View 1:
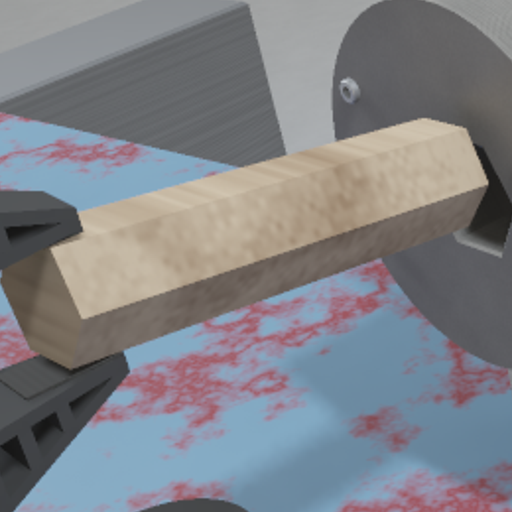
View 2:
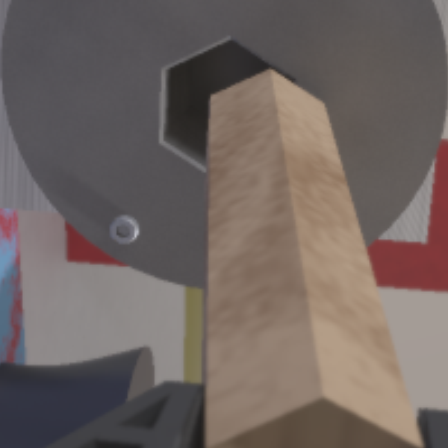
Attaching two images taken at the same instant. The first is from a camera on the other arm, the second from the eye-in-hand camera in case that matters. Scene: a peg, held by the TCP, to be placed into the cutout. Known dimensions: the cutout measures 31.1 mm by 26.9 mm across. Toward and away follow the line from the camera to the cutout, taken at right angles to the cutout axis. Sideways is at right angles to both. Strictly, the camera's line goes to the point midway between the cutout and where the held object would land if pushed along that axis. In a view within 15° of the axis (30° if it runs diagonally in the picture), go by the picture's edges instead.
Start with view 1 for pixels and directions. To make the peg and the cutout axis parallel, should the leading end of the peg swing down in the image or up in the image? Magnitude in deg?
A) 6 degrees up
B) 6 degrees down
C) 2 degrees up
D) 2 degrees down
A

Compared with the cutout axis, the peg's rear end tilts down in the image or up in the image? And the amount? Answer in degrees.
6 degrees up

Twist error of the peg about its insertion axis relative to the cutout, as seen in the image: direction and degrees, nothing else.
clockwise 2°

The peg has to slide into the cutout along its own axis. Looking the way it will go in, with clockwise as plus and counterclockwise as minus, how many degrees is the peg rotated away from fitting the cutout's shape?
+2°

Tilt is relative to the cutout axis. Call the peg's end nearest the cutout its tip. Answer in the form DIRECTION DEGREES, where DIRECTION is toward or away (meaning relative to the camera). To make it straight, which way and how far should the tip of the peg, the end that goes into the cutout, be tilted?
toward 10

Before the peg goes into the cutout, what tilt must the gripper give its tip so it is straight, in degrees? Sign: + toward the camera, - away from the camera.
+10°

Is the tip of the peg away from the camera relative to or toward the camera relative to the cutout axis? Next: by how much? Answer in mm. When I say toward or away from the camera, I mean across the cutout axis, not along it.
5.3 mm toward

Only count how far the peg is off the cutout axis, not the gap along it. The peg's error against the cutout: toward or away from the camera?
Toward

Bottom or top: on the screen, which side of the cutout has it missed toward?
top

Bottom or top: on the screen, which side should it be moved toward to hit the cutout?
bottom
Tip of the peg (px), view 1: (446, 172)
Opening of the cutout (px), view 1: (469, 195)
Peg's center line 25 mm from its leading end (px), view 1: (365, 197)
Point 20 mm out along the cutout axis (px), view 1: (404, 227)
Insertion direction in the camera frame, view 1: [0.70, -0.45, 0.55]
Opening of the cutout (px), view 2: (227, 111)
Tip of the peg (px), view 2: (264, 130)
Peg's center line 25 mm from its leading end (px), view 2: (271, 182)
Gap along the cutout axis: 6.4 mm
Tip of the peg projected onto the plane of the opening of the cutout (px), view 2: (268, 121)
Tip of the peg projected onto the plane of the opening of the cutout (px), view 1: (467, 162)
